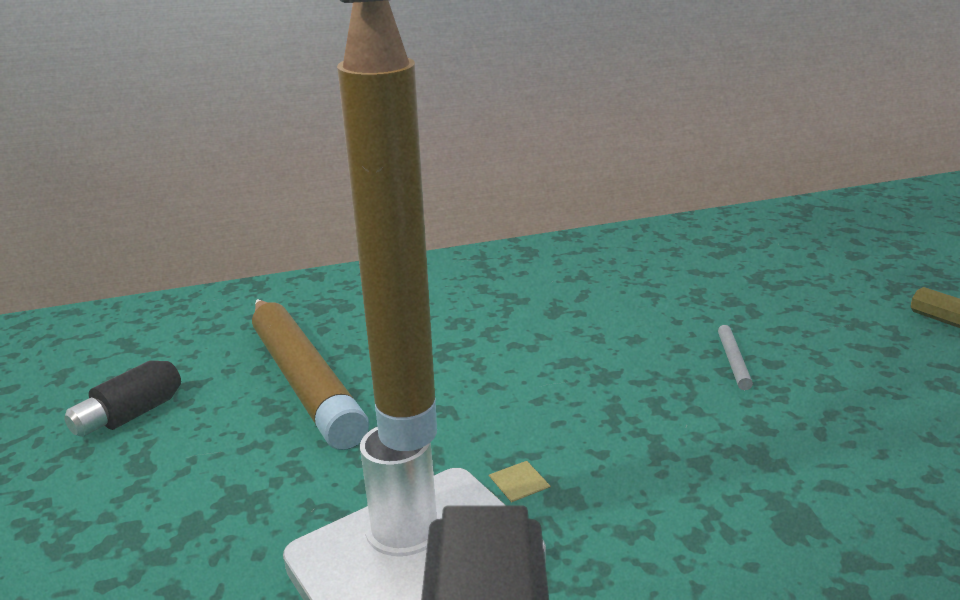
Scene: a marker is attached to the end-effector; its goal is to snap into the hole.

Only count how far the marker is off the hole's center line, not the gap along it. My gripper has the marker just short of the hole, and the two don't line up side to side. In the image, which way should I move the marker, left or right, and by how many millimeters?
Left, 4 mm

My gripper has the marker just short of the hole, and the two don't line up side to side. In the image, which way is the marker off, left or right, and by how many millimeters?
Right, 4 mm

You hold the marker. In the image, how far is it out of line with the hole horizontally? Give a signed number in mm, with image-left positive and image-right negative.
-4 mm

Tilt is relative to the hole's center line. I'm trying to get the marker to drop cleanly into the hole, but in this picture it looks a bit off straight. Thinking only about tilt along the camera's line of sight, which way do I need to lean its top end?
Away from the camera

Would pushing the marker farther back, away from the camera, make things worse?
Yes

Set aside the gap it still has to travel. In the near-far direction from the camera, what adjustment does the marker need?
Move it nearer the camera.

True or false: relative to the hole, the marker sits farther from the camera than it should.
True
